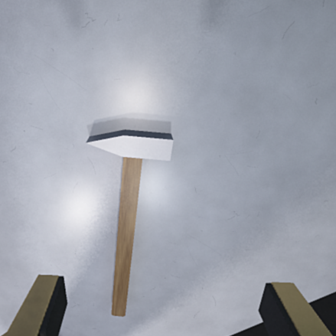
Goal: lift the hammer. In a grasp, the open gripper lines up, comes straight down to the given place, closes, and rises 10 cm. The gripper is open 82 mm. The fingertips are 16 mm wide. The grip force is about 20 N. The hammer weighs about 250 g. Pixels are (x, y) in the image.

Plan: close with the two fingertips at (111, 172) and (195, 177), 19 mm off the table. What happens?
The fingers miss it, and close on air.
